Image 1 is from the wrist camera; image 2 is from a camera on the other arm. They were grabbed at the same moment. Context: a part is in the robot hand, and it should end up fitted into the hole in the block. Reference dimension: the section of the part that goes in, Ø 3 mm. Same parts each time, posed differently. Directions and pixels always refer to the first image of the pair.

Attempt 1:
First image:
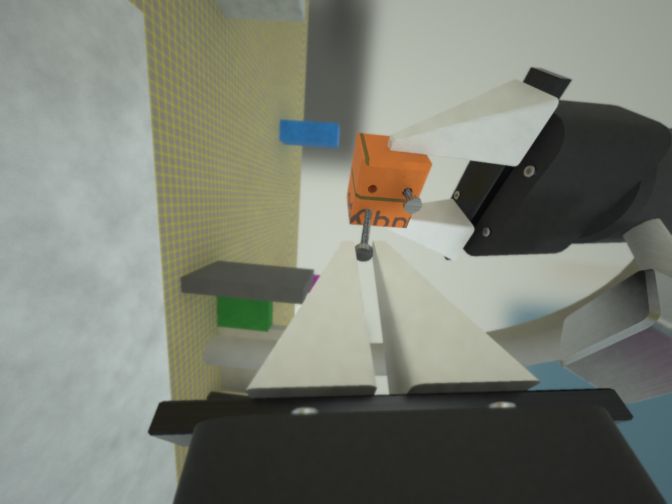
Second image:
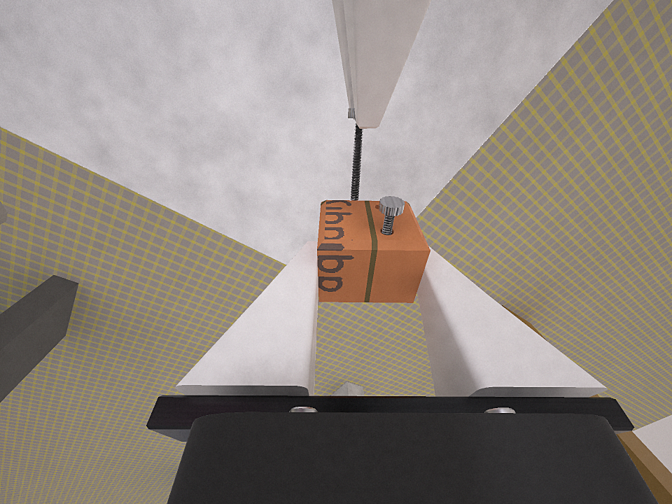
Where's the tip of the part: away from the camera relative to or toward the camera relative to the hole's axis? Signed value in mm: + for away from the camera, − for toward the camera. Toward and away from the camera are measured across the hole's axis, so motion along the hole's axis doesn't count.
9
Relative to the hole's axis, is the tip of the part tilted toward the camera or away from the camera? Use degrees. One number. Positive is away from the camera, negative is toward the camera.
5
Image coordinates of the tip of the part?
(368, 211)

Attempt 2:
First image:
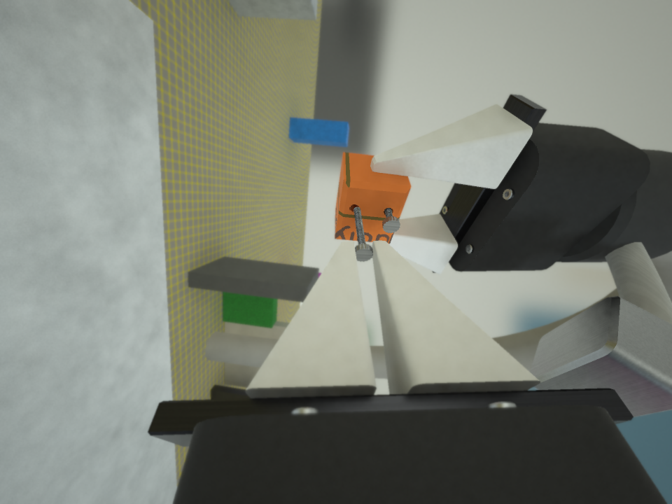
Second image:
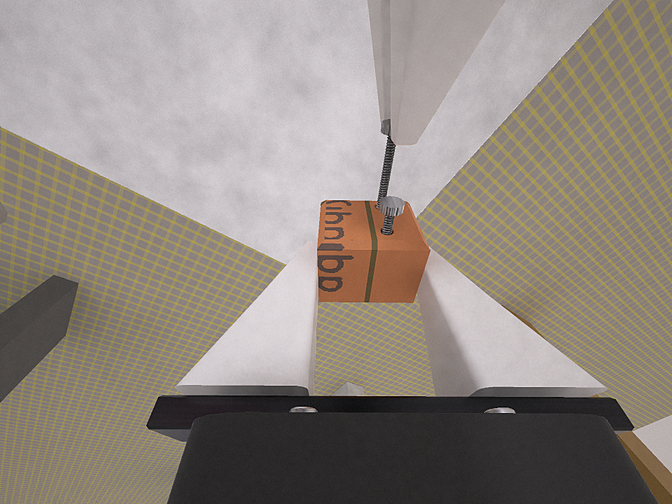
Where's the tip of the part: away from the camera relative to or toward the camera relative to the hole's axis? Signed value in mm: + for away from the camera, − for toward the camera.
0
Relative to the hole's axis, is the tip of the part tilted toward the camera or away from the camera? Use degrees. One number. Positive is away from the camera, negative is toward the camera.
0
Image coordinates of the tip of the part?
(357, 209)

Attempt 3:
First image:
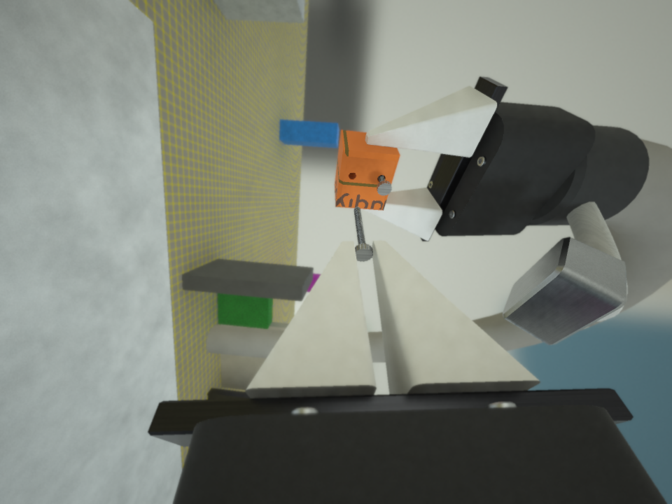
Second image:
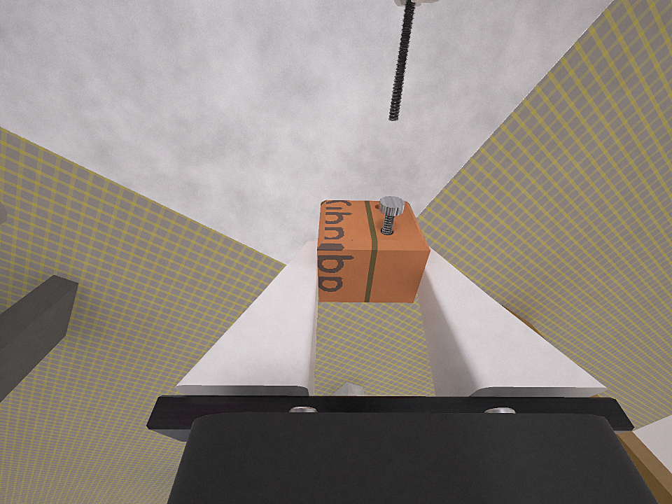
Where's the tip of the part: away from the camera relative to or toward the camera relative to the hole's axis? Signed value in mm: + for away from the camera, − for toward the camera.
0
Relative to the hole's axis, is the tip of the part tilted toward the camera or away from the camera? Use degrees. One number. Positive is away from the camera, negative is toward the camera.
0
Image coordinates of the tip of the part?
(357, 209)

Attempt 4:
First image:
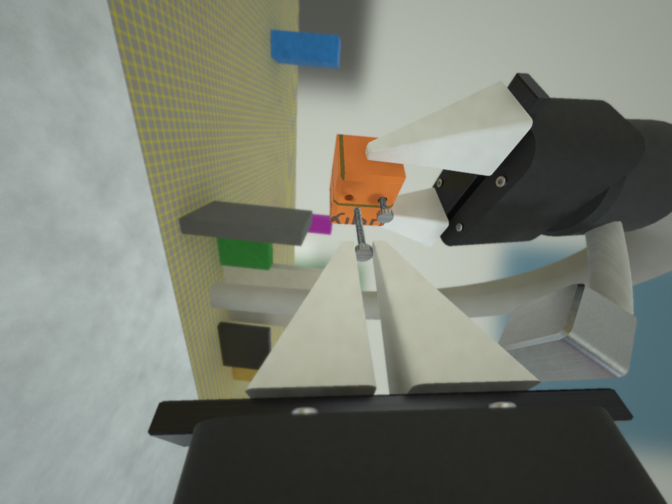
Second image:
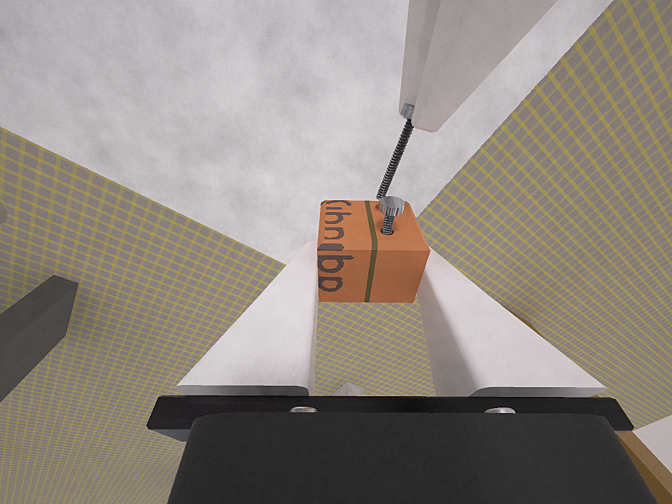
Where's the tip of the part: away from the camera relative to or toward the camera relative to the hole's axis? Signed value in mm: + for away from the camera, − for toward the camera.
2
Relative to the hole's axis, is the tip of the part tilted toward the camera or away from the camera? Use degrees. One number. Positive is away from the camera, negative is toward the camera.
14
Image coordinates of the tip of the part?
(357, 209)

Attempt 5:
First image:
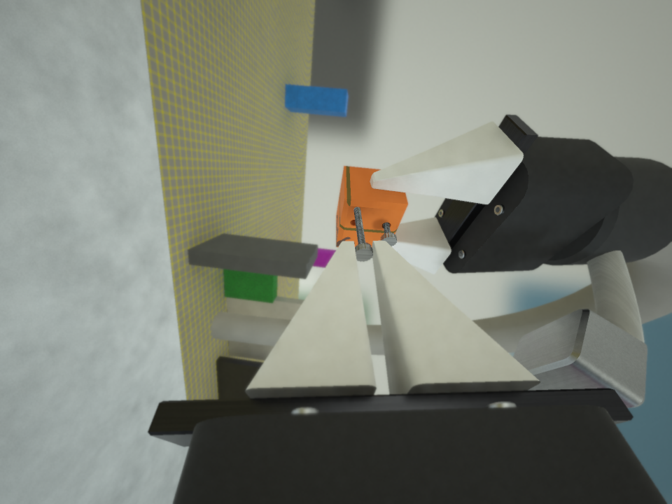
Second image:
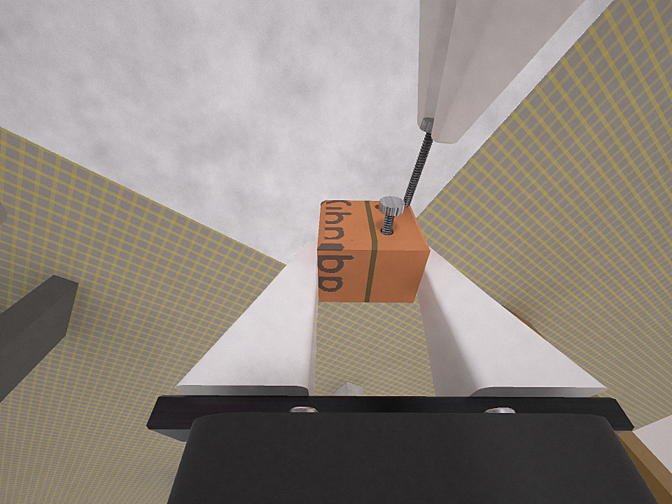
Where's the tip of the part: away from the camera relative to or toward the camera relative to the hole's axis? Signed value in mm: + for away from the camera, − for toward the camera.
-9
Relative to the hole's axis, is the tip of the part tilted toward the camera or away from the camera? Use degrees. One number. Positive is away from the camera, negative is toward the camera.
6
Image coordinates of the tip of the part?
(357, 209)

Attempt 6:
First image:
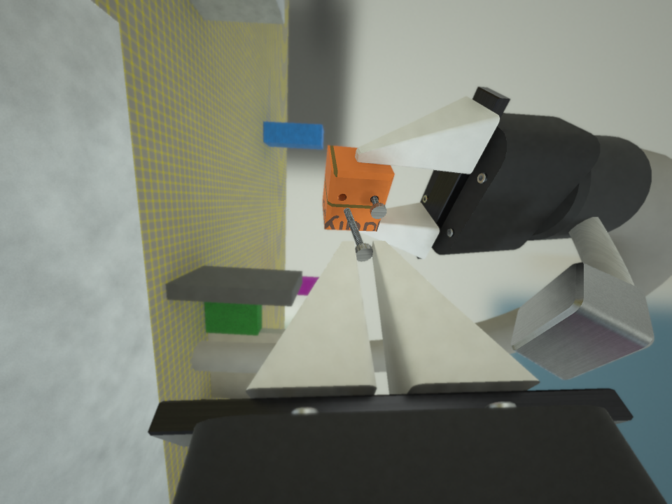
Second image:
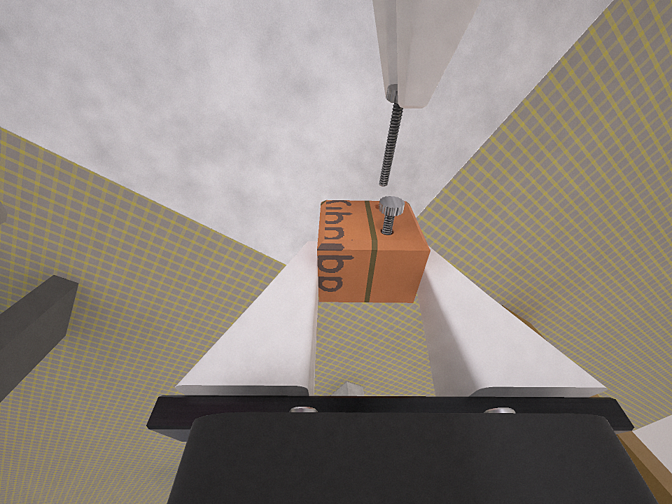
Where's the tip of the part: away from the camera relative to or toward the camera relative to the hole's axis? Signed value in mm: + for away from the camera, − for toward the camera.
1
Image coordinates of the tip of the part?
(346, 210)
